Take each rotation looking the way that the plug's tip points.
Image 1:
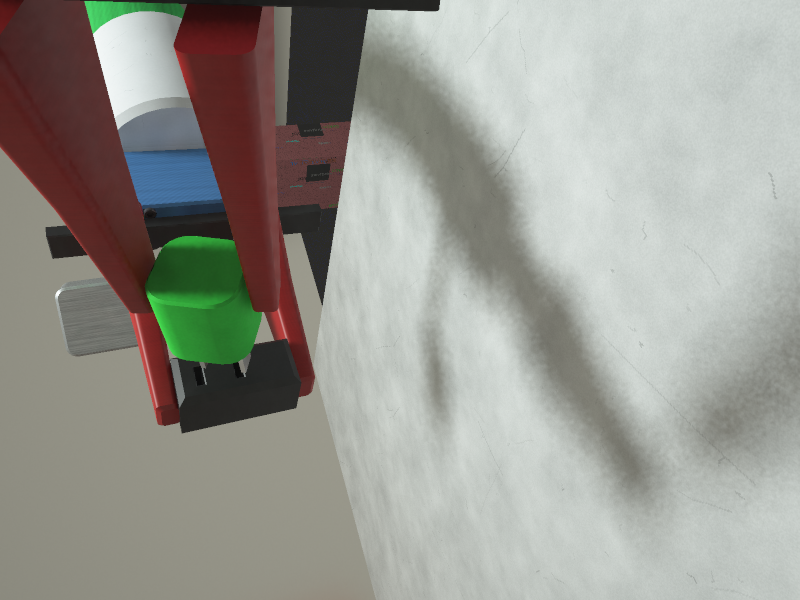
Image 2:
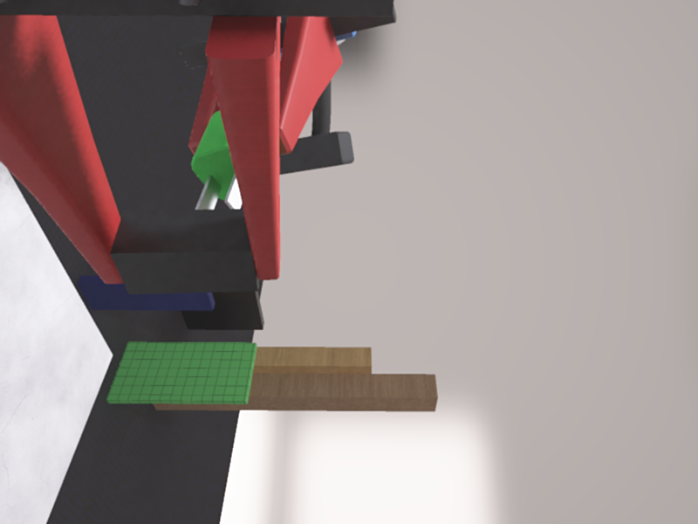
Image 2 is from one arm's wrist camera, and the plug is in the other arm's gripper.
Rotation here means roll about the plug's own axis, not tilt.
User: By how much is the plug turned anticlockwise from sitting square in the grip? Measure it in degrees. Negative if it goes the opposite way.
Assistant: -9
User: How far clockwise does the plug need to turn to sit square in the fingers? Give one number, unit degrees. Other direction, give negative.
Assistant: -9
